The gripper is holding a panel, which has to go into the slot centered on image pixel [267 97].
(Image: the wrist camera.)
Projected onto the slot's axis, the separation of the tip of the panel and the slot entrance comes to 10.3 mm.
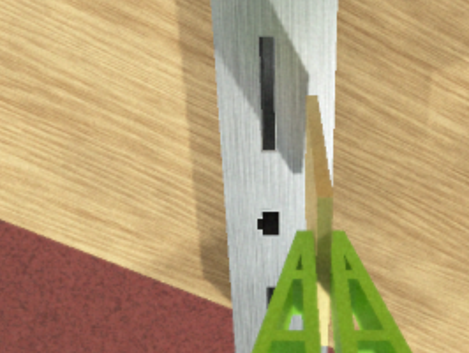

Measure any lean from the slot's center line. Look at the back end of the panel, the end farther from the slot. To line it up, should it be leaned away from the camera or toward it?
Away

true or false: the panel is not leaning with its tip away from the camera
false

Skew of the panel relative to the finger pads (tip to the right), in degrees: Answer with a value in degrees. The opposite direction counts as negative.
0.1

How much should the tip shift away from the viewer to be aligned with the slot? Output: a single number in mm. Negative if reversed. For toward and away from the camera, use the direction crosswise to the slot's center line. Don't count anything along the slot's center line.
-18

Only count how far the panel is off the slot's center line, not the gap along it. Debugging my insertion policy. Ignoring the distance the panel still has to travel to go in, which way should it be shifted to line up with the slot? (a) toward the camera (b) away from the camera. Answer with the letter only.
a

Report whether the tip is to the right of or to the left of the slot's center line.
Right

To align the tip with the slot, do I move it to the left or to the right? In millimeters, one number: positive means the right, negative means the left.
-16
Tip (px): (310, 153)
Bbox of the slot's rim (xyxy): [258, 37, 275, 151]
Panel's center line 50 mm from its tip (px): (316, 214)
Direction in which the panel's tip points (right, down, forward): [0.00, -0.42, 0.91]
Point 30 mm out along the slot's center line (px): (265, 133)
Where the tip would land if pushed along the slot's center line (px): (310, 140)
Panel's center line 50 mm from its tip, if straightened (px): (316, 231)
